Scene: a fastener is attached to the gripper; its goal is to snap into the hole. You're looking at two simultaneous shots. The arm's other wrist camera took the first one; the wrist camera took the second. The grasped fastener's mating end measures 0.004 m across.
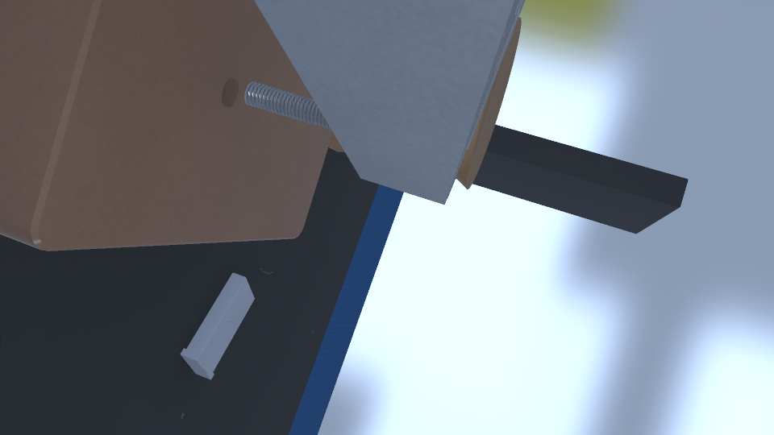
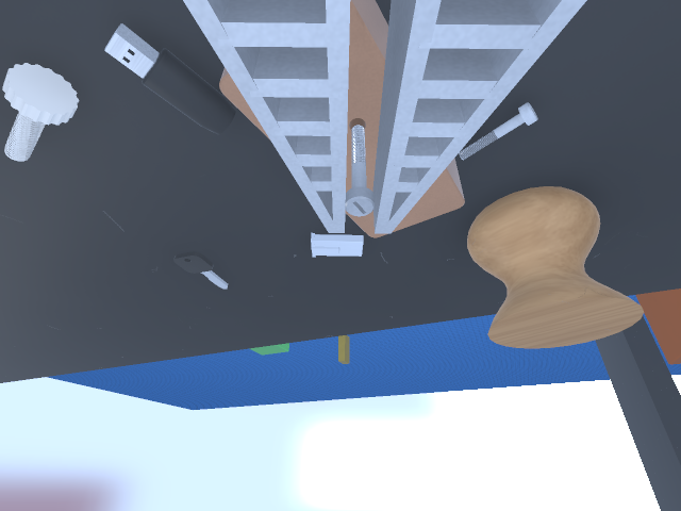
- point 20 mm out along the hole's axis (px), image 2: [358, 172]
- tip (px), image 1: [250, 93]
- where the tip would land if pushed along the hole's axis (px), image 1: [228, 86]
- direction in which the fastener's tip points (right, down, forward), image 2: [0.01, -0.84, 0.54]
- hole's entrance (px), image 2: [357, 125]
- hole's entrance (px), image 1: [230, 92]
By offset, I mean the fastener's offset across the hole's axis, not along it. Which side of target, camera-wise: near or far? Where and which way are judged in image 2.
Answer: Near.
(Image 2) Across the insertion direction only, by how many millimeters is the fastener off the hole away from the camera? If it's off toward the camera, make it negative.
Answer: -1.4 mm
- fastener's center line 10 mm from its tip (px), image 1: [306, 109]
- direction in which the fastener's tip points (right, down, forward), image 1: [-0.93, -0.31, 0.19]
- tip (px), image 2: [358, 130]
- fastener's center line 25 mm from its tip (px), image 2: [359, 193]
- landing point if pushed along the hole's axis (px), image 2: [357, 121]
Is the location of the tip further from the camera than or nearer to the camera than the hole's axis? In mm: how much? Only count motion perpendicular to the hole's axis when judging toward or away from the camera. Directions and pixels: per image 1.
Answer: nearer, 1.0 mm
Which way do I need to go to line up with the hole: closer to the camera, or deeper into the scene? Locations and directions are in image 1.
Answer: Deeper into the scene.
